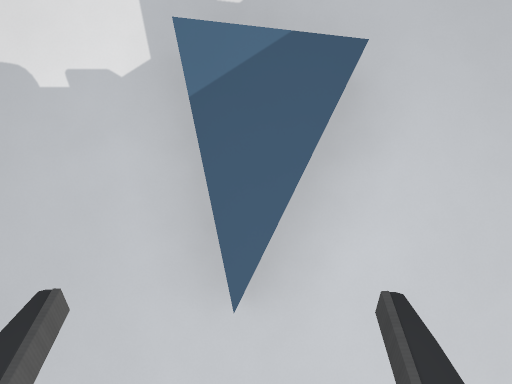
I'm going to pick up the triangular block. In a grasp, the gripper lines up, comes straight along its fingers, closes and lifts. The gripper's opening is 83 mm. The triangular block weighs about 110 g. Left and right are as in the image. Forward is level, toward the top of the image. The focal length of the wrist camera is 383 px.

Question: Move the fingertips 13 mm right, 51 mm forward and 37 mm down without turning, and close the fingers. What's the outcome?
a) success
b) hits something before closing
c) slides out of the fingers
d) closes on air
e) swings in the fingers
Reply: c
